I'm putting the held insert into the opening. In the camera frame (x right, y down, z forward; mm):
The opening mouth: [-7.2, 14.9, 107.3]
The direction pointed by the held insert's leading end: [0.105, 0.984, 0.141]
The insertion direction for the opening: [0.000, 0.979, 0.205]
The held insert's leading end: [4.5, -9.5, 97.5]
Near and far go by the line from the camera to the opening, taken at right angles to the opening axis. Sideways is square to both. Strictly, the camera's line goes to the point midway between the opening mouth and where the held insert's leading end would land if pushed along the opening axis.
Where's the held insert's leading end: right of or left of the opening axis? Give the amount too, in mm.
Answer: Right, 12 mm
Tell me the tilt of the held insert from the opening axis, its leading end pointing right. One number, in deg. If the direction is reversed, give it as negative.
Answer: +6
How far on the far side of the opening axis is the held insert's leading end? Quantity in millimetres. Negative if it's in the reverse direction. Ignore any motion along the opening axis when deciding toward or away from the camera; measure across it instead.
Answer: -5
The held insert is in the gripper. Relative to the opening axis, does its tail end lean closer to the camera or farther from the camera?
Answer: Farther
